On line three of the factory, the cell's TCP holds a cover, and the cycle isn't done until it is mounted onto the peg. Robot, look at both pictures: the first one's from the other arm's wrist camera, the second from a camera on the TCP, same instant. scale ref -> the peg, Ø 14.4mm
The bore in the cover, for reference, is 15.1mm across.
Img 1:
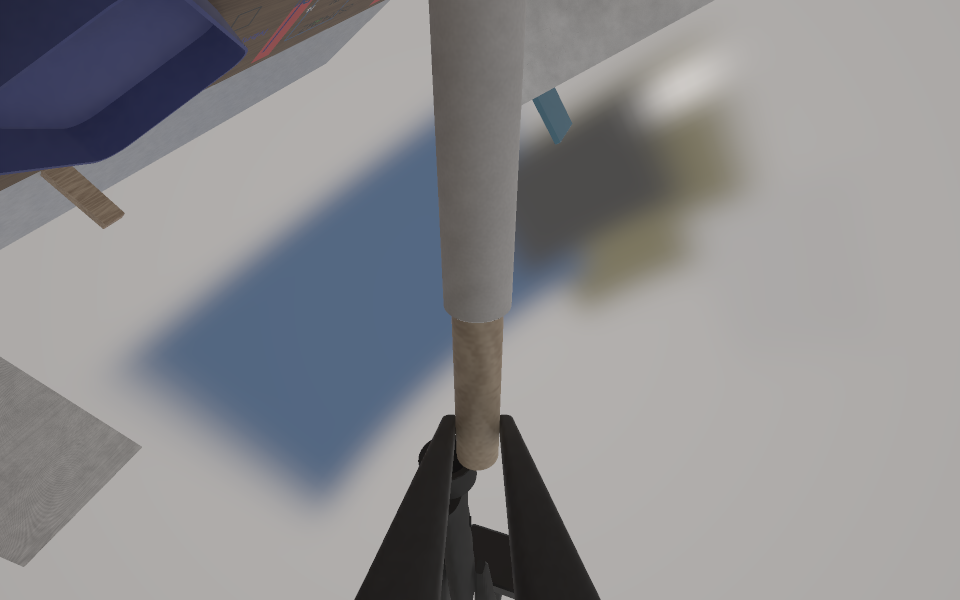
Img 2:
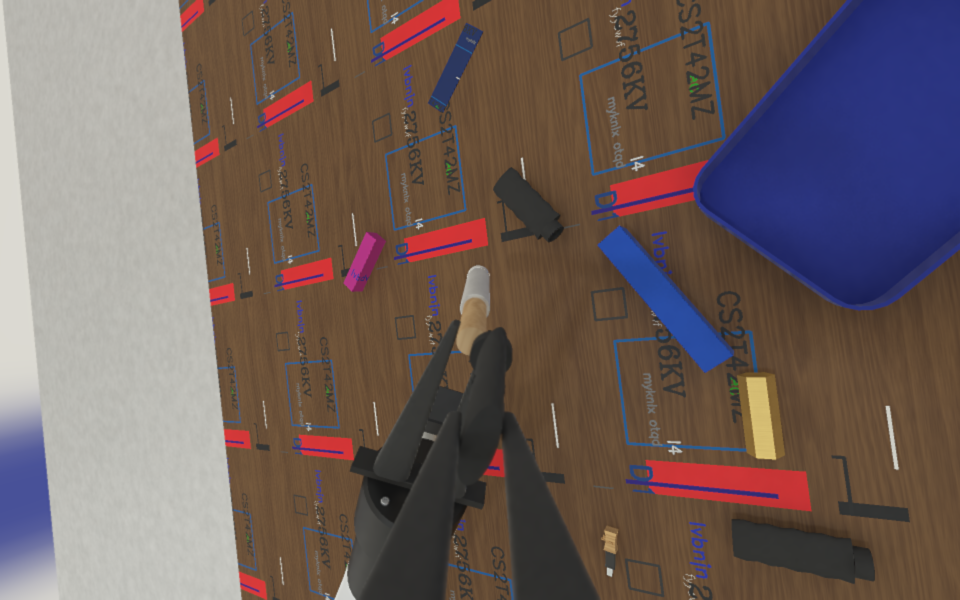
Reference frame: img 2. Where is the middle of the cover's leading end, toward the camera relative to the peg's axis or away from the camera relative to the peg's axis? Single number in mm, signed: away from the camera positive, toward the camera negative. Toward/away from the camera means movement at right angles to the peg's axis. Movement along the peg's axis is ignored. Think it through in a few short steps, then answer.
Img 2: leading end at (491, 350), peg at (471, 341)
Img 1: leading end at (446, 456), peg at (477, 452)
Let g be the gap along the axis, d the offset away from img 2's camera, and s the offset to the right in img 2
s ≈ 10.0 mm
In img 2 it looks 3.1 mm out along the axis: 0.33 g + 0.94 d - 0.07 s = 3.1
In img 1 it looks 1.1 mm out along the axis: 0.63 g + 0.75 d - 0.21 s = 1.1
Solving: g = 0.5 mm, d = 3.9 mm
Answer: 3.9
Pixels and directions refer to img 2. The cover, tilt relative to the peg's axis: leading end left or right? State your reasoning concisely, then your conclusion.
Leading end at (491, 350)
50 mm back along its center line: (485, 398)
If it were straight, that would be at (493, 398)
The difference has a component of 7.6 px left
At about 2.73 px/mm, that's 7.6 / 2.73 = 2.8 mm
Its rear end leans asin(2.8 / 50) = 3° that way, so its leading end points right
Answer: right
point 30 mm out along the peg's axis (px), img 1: (477, 505)
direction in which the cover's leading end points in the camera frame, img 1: [-0.05, -0.86, -0.51]
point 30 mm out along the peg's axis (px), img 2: (468, 365)
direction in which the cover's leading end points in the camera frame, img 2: [0.08, -0.25, 0.96]
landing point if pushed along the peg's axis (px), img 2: (491, 349)
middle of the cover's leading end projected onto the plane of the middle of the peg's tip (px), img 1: (446, 454)
